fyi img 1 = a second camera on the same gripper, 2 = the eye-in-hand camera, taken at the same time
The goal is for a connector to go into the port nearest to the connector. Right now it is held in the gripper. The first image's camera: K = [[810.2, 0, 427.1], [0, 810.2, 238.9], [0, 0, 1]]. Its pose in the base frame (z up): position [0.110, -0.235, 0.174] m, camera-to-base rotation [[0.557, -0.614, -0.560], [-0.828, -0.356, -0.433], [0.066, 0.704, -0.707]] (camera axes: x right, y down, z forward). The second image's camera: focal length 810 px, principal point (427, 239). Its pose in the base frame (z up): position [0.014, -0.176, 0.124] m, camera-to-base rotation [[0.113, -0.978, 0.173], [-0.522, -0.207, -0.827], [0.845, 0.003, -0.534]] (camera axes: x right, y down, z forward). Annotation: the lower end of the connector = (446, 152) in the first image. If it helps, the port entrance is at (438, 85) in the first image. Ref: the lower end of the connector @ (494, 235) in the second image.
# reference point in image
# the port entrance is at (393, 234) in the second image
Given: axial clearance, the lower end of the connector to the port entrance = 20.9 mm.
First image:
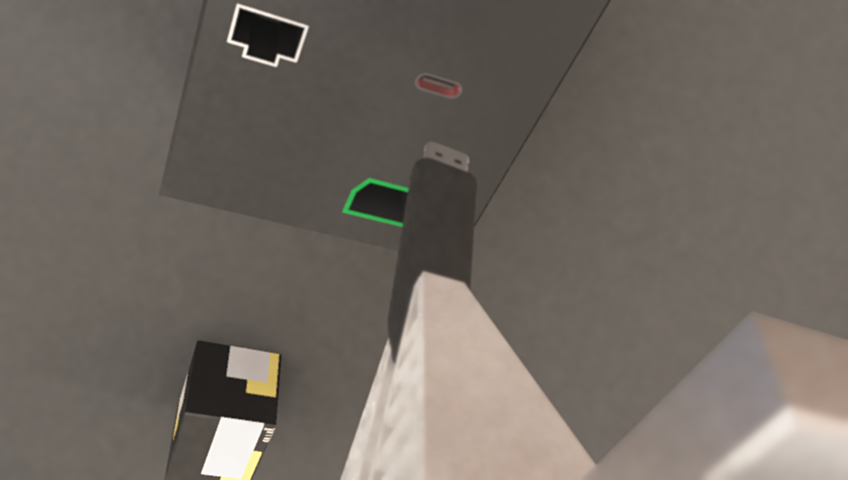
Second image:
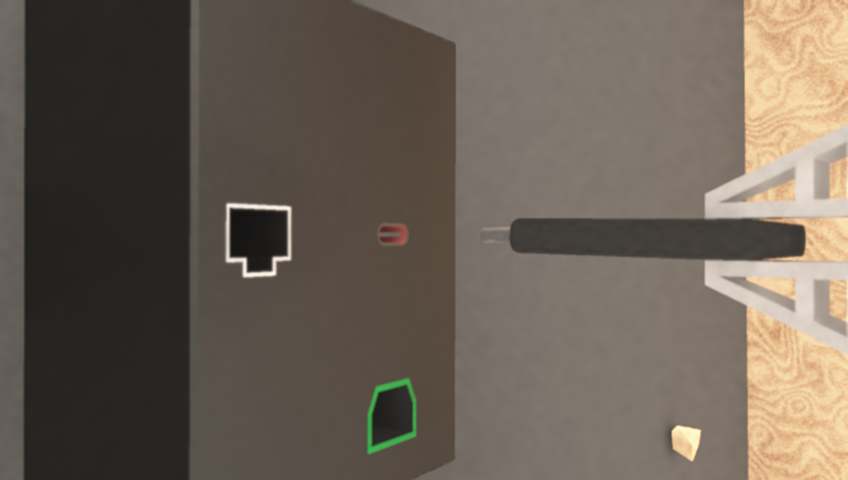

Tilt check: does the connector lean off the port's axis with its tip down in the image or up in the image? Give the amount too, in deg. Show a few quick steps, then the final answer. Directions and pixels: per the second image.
Tip at (494, 235)
30 mm back along its center line: (661, 238)
If it were straight, that would be at (672, 235)
The difference has a component of 3.1 px down in the image
At about 6.79 px/mm, that's 3.1 / 6.79 = 0.5 mm
Its back end leans asin(0.5 / 30) = 1° that way, so its tip points up in the image
Final answer: up, 1 deg
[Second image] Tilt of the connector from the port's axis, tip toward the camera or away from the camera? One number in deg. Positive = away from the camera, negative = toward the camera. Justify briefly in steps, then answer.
If it were straight, the connector would be seen about 62° from end-on
It's seen about 54° from end-on
Its back end leans 62 - 54 = 8° toward the camera, so its tip points away from the camera
Final answer: 8
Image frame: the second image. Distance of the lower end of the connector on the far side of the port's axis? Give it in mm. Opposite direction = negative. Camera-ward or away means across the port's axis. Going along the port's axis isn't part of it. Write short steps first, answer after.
The second image: tip at (494, 235), port at (393, 234)
The first image: tip at (446, 152), port at (438, 85)
Let g be the gap along the axis, d the offset away from the second image's camera, and s the offset downward in the second image
s ≈ 0.1 mm
In the second image it looks 17.1 mm out along the axis: 0.82 g + 0.57 d = 17.1
In the first image it looks -0.1 mm across the axis (right is positive): 0.88 d - 0.48 s = -0.1
Solving: g = 20.9 mm, d = -0.1 mm
Final answer: -0.1
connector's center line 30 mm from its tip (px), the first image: (434, 268)
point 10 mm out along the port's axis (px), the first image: (442, 116)
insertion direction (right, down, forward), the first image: [-0.07, -0.70, 0.71]
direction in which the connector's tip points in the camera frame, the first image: [0.08, -0.67, 0.74]
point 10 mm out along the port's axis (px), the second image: (439, 234)
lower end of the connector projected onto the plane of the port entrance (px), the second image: (392, 235)
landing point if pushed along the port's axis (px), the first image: (438, 86)
